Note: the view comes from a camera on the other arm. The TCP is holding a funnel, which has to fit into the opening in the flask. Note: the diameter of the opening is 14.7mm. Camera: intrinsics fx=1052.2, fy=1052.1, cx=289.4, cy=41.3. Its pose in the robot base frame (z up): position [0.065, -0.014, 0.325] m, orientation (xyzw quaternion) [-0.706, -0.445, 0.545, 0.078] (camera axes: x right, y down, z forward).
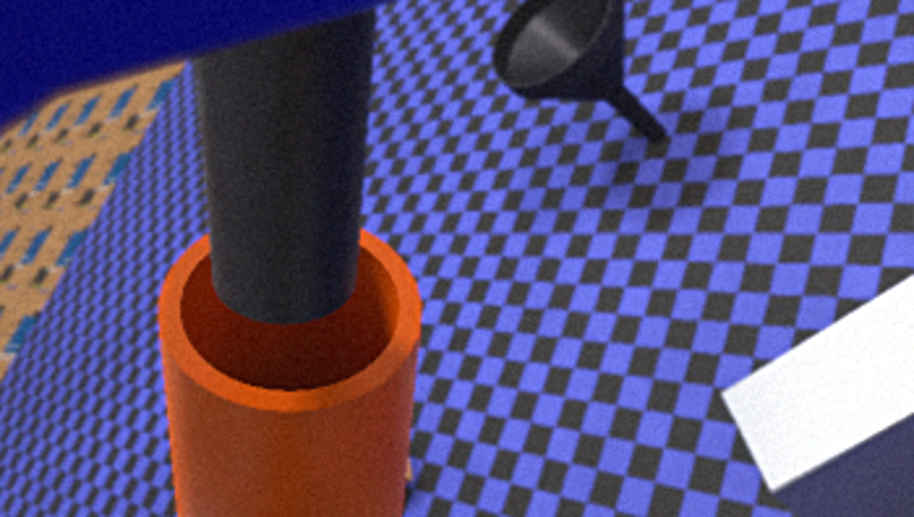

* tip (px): (284, 275)
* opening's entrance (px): (289, 301)
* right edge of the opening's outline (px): (399, 301)
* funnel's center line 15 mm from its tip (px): (284, 62)
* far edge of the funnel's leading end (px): (284, 232)
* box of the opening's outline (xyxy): [180, 226, 399, 390]
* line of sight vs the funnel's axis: 51°
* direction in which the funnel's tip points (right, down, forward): [0.00, 0.90, 0.44]
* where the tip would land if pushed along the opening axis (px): (284, 330)
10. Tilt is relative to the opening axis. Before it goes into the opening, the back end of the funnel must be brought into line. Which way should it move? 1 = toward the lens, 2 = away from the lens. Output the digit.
1
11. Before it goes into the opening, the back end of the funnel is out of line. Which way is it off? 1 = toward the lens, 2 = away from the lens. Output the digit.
2
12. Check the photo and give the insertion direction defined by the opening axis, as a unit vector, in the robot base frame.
[0.00, -0.70, -0.71]
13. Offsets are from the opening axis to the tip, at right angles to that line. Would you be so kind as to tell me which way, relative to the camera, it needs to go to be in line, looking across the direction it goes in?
Away from the camera
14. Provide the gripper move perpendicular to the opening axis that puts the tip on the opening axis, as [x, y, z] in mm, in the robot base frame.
[-2.5, 0.3, -0.2]
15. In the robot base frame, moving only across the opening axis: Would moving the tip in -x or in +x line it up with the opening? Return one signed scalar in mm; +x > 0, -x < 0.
-2
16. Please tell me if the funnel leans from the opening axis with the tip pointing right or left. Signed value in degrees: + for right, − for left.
0
